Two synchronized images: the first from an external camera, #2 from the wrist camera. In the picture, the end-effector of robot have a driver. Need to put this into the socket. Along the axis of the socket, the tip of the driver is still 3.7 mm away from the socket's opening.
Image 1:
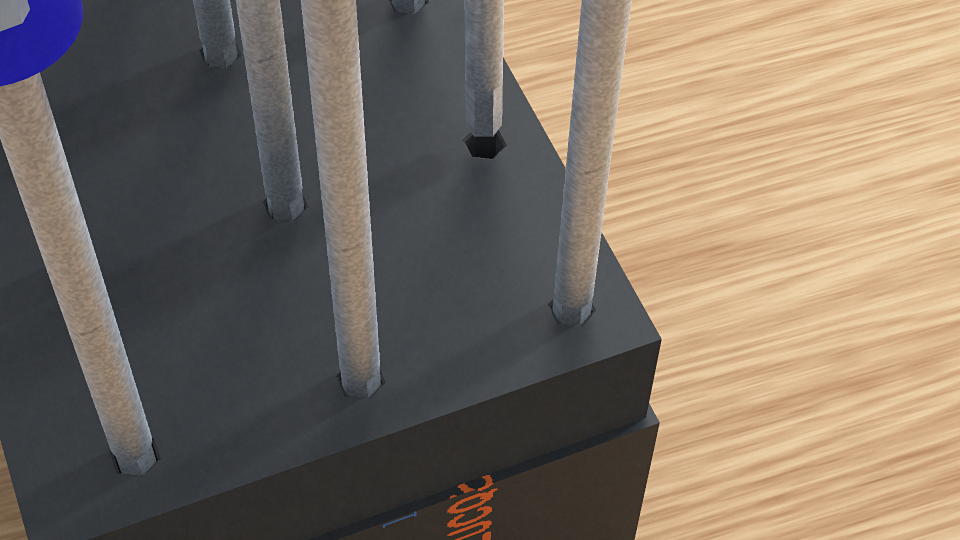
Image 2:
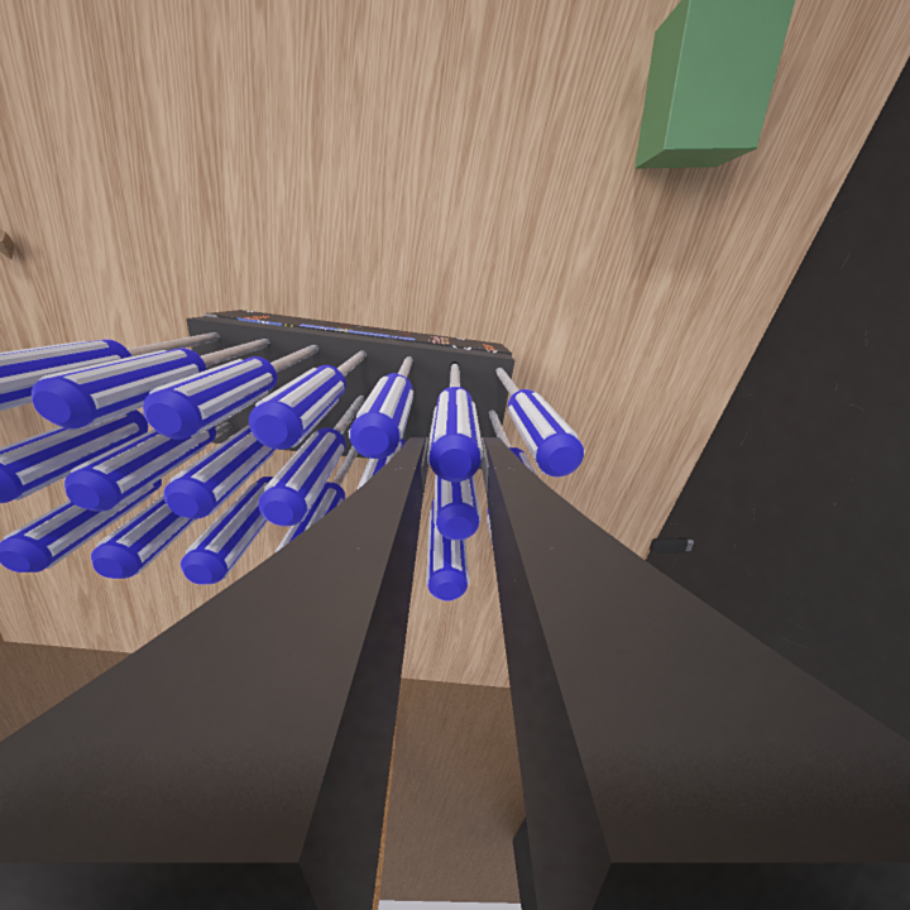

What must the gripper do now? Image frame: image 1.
Twist the driver 7 degrees clockwise, as seen from its rear end. Then guide it straight in.

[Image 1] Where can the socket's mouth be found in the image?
[484, 143]

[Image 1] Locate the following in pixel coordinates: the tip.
[483, 126]

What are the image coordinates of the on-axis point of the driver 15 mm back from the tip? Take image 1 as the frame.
[483, 52]

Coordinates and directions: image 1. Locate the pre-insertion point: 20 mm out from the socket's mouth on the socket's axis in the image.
[487, 48]

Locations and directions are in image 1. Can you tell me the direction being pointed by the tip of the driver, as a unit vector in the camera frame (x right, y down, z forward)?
[0.00, 0.60, 0.80]

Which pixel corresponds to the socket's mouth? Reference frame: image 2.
[455, 366]

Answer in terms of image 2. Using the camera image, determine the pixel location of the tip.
[455, 367]

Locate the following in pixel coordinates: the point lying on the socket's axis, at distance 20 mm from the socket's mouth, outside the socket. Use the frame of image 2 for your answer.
[456, 372]

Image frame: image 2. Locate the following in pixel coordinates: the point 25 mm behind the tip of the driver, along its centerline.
[455, 375]

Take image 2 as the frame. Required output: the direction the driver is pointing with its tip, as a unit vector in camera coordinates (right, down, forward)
[0.00, -0.42, 0.91]

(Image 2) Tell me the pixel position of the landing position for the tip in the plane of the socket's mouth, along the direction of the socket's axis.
[454, 366]

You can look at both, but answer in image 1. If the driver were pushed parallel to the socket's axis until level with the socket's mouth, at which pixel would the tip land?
[483, 142]
